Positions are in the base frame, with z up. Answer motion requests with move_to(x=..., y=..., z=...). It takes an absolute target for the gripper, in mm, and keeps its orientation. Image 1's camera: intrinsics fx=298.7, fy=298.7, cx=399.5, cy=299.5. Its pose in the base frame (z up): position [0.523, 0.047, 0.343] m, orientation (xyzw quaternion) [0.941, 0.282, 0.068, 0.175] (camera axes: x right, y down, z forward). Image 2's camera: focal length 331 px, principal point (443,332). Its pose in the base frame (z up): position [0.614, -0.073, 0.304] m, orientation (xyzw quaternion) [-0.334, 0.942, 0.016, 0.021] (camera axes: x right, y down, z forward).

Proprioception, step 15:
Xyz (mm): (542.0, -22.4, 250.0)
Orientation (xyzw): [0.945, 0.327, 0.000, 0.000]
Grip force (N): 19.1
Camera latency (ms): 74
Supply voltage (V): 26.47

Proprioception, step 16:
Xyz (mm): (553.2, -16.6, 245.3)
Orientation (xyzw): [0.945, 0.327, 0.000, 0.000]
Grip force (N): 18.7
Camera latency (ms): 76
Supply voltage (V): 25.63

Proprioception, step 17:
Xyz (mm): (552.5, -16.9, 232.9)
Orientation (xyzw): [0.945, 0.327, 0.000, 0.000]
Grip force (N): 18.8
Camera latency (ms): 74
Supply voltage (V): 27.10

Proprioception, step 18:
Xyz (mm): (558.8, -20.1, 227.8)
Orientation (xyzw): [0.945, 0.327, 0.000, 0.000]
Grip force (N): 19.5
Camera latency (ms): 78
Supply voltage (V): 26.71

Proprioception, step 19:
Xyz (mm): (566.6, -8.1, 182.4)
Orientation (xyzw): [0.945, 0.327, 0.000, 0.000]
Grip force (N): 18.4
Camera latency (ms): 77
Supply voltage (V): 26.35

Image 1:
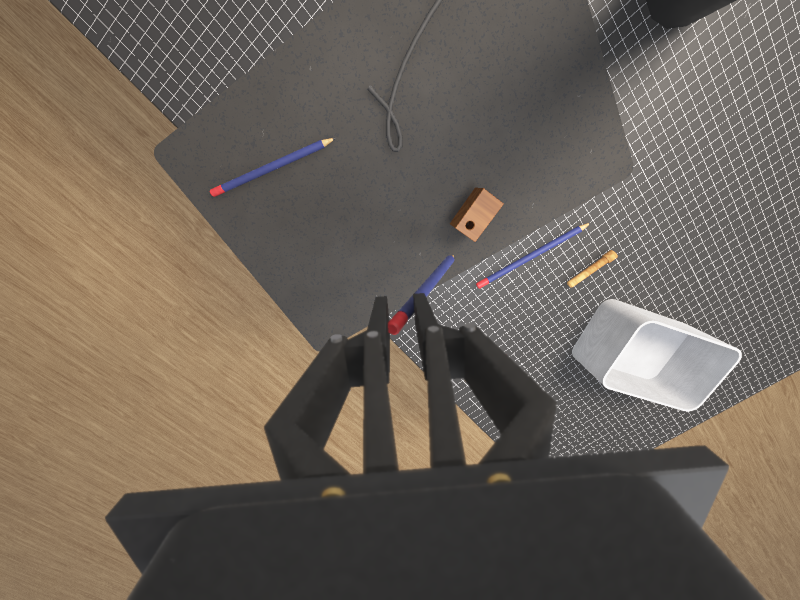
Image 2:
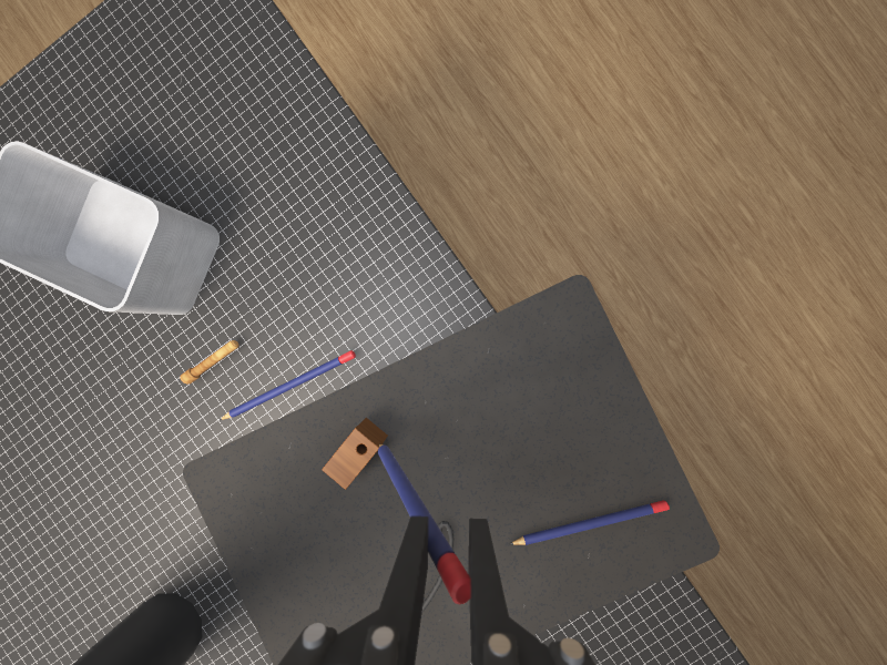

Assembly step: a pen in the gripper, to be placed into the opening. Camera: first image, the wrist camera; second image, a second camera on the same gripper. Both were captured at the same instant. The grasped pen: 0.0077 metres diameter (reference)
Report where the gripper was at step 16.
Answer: (553.2, -16.6, 245.3)
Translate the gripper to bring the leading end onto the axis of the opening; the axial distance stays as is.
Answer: move_to(x=574.3, y=22.8, z=182.4)
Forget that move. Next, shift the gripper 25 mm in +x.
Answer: move_to(x=591.6, y=-8.1, z=182.4)
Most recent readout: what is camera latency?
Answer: 77 ms
